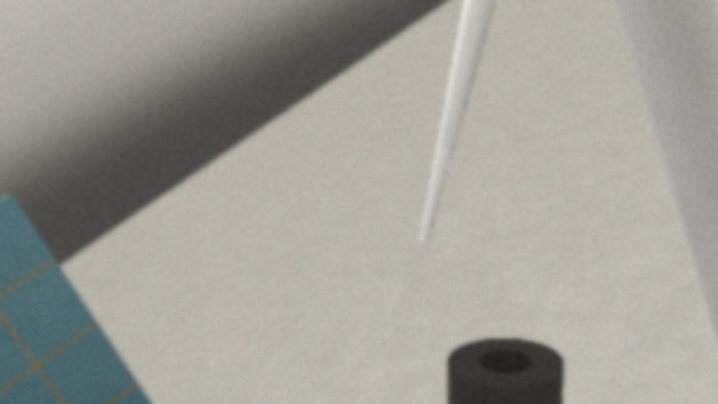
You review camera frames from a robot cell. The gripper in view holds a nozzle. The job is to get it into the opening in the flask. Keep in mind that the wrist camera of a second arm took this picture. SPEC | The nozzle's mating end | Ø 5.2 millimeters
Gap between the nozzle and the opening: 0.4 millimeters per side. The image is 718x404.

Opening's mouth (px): (505, 361)
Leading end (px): (424, 241)
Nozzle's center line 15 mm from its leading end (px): (454, 112)
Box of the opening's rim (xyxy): [478, 350, 532, 373]
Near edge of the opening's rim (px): (506, 373)
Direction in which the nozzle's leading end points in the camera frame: [-0.24, 0.95, 0.18]
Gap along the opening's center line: 11 mm
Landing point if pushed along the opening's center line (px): (424, 334)
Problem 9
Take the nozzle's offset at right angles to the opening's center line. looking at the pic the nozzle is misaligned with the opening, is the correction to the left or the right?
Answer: to the right
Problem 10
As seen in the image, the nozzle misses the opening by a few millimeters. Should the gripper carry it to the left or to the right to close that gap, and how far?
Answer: To the right, 9 mm
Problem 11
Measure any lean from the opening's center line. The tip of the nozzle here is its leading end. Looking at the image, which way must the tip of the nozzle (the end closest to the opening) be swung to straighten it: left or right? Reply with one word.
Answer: right
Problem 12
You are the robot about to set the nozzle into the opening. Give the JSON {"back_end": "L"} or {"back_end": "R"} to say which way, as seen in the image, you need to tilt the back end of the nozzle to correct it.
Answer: {"back_end": "L"}
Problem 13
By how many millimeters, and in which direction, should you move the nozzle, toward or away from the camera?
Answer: 7 mm toward the camera
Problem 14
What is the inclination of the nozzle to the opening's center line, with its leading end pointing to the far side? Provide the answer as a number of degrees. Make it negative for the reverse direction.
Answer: -7
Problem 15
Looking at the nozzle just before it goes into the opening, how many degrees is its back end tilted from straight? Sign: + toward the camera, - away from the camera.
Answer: -7°
